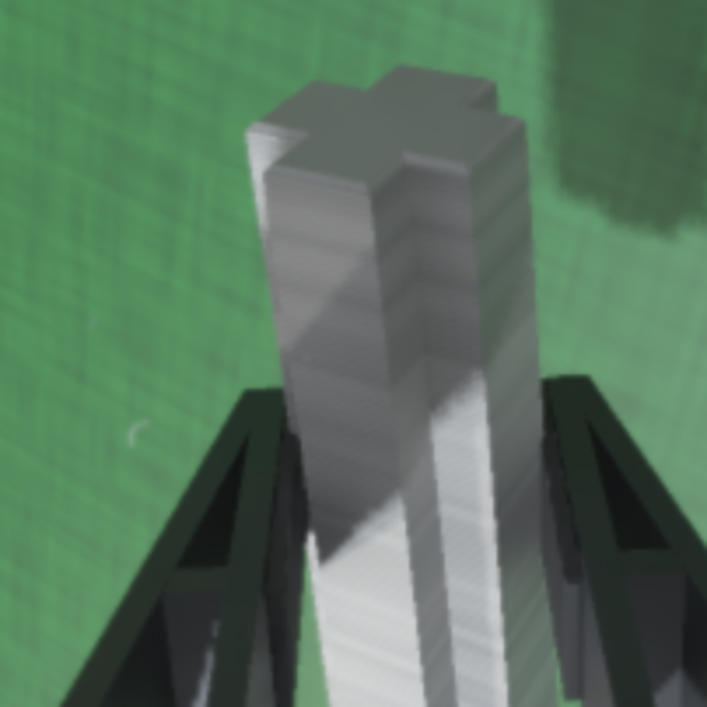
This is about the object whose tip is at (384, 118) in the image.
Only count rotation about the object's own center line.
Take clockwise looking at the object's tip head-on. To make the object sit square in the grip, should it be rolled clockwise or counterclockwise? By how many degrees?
Counterclockwise, 31°
